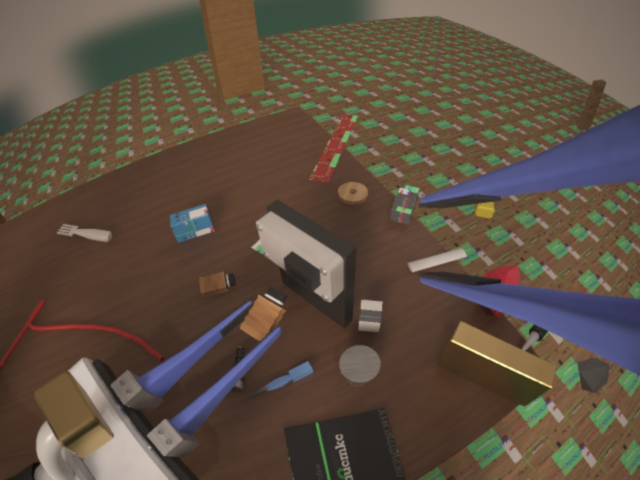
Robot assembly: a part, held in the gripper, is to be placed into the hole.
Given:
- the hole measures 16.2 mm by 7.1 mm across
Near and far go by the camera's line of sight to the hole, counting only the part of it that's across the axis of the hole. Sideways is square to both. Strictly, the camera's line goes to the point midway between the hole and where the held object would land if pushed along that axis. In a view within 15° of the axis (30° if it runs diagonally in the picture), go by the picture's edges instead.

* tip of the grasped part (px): [279, 291]
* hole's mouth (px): [297, 275]
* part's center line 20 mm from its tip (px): [265, 314]
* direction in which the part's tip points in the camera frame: [0.49, -0.84, 0.23]
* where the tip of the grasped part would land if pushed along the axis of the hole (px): [297, 274]
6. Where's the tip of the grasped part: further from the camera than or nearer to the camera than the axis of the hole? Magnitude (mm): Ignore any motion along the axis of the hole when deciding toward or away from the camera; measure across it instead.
nearer, 1.7 mm
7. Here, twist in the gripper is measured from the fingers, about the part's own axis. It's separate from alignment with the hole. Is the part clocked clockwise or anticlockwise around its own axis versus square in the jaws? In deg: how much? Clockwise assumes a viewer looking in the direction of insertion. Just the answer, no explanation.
anticlockwise, 7 deg
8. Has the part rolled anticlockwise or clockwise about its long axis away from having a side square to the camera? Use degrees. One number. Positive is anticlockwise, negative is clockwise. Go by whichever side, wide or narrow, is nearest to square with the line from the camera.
28
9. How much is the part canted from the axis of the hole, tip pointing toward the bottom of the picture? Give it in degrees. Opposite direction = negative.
-18
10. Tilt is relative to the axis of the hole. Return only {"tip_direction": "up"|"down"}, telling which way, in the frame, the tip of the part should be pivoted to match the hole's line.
{"tip_direction": "down"}
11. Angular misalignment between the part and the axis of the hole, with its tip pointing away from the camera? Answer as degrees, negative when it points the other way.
-15
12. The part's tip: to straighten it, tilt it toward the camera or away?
Away, by 15°.
